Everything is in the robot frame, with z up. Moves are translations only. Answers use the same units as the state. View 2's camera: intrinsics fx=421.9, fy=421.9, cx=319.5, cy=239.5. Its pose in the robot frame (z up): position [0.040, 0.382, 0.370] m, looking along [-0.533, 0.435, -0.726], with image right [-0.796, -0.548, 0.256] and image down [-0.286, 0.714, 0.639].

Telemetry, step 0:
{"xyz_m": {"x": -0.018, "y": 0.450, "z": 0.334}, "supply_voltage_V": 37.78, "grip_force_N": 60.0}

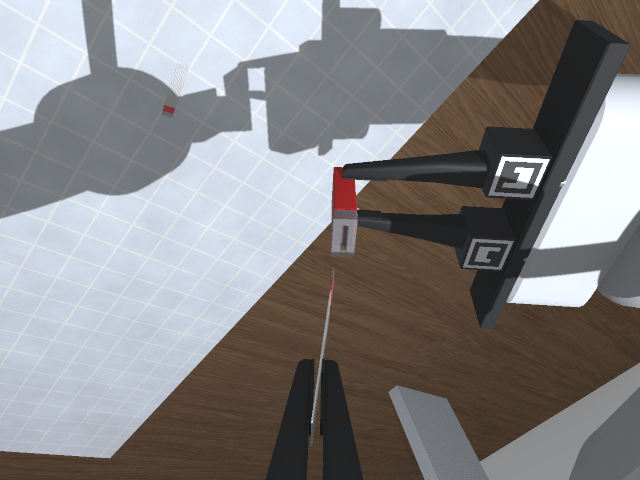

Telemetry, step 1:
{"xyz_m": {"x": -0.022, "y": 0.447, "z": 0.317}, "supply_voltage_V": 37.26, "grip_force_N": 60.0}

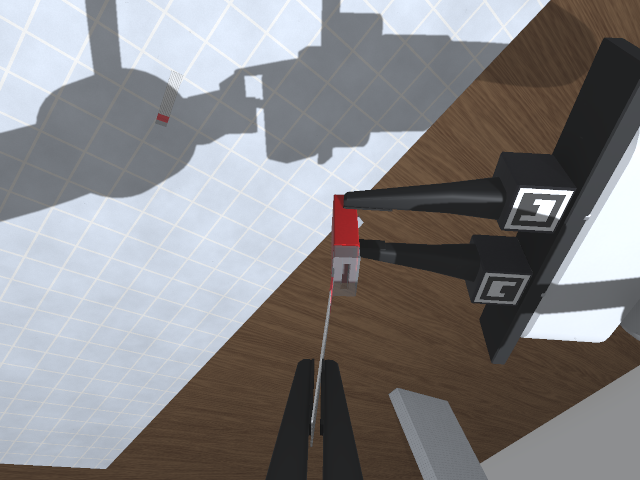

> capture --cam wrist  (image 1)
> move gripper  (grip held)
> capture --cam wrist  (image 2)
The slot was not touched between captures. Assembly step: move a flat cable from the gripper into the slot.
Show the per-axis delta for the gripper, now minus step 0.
{"x": -0.004, "y": -0.003, "z": -0.017}
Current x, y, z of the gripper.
{"x": -0.022, "y": 0.447, "z": 0.317}
